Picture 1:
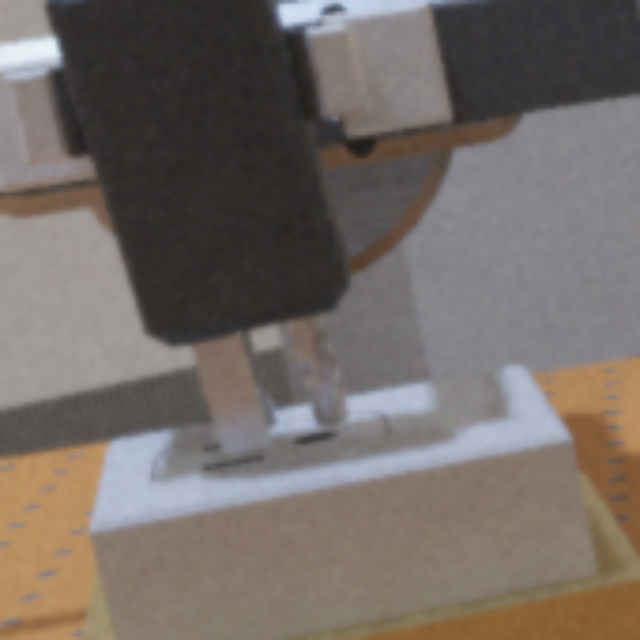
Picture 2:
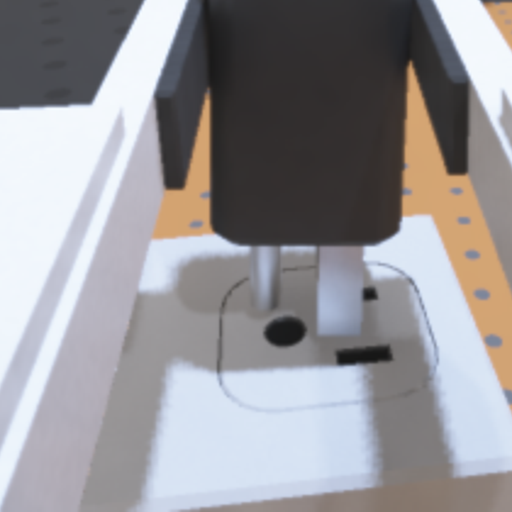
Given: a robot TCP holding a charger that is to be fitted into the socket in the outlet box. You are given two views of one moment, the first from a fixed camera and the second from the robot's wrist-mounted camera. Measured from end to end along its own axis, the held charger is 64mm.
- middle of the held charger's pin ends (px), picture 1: (290, 432)
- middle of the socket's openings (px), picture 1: (271, 446)
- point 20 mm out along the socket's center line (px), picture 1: (239, 302)
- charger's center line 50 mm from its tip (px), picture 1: (182, 66)
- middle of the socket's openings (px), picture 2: (324, 327)
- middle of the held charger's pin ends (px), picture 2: (303, 303)
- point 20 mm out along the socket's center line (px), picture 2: (318, 207)
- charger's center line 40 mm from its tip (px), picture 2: (308, 57)
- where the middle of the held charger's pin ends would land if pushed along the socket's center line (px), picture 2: (304, 314)
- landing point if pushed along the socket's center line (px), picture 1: (293, 446)

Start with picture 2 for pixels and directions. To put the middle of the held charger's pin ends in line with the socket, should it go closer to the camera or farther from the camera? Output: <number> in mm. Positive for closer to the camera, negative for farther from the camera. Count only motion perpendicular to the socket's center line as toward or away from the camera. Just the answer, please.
3.0

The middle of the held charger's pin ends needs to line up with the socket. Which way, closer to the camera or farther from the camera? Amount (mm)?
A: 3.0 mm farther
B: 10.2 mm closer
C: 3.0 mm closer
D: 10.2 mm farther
C

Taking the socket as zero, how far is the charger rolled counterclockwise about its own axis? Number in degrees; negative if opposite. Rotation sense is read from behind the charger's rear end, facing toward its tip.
-3

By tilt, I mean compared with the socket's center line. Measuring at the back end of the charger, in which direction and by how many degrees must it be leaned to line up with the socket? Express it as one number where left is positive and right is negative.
+4°
